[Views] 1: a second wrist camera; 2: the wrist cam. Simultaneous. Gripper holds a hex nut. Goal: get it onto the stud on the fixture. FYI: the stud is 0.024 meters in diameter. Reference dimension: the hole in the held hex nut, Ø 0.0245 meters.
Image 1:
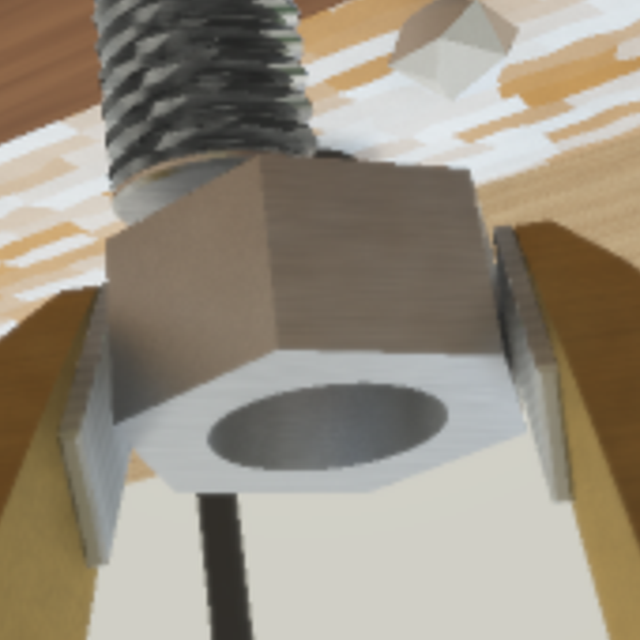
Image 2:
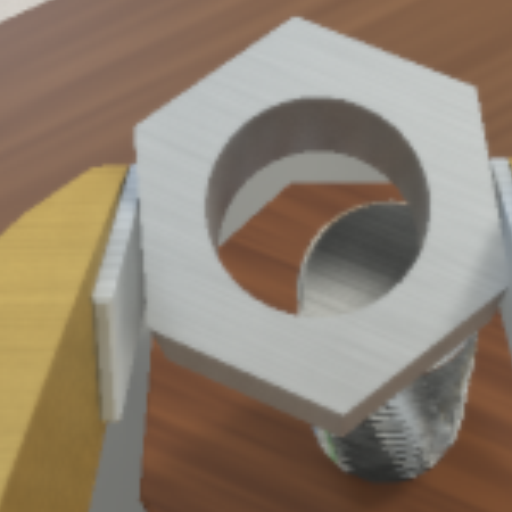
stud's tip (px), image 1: (218, 202)
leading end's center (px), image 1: (307, 247)
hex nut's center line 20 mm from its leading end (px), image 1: (327, 426)
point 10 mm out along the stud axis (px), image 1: (229, 291)
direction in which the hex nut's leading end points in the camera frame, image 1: [-0.10, -0.82, 0.56]
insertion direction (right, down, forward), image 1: [-0.13, -0.89, 0.43]
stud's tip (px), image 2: (390, 284)
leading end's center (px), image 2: (318, 248)
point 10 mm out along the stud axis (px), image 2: (392, 253)
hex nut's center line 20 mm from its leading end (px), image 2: (317, 204)
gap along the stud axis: 5.8 mm
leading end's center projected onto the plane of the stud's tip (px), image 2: (319, 266)
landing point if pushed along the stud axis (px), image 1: (300, 197)

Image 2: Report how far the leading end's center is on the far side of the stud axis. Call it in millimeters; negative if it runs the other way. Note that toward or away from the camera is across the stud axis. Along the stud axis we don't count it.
2.4

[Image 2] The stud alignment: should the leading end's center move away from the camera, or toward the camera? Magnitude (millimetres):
toward, 2.4 mm

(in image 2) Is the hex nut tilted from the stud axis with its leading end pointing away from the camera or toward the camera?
away

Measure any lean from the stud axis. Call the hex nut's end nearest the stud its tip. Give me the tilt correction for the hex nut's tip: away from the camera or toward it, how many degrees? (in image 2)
Toward the camera, 8.6°

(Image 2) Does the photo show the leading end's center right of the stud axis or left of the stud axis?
left

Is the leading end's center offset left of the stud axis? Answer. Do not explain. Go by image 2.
yes

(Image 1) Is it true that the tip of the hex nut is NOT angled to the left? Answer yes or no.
yes
